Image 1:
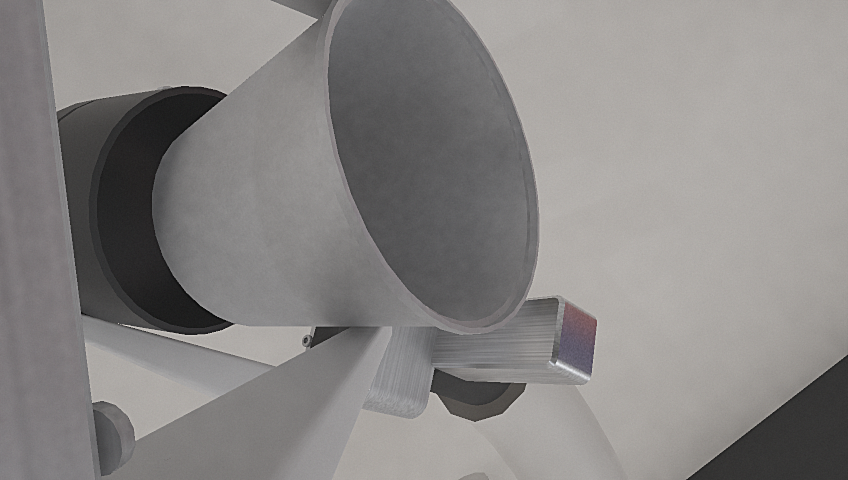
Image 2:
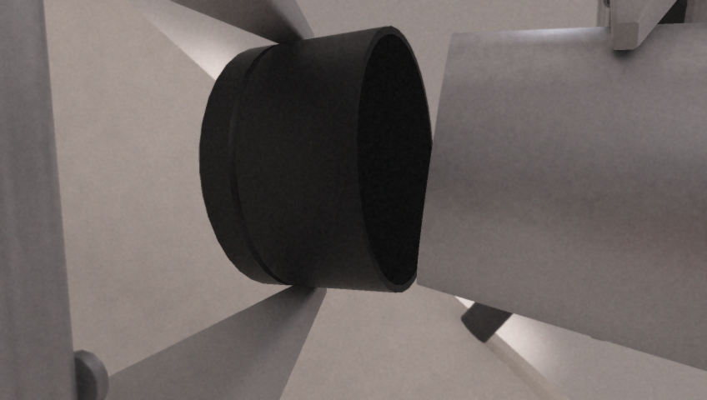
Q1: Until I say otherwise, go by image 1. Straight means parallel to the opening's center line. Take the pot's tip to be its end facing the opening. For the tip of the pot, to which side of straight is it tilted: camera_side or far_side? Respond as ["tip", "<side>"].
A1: ["tip", "far_side"]
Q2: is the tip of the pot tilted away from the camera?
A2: yes
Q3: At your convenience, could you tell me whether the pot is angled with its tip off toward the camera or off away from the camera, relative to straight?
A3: Away
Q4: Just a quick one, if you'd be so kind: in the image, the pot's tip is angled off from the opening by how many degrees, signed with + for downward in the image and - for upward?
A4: +13°
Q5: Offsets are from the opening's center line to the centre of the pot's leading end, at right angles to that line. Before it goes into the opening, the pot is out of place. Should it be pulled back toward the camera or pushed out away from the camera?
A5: Pulled back
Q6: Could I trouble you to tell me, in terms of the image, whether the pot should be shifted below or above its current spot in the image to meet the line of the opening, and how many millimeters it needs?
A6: Above, 2.1 mm
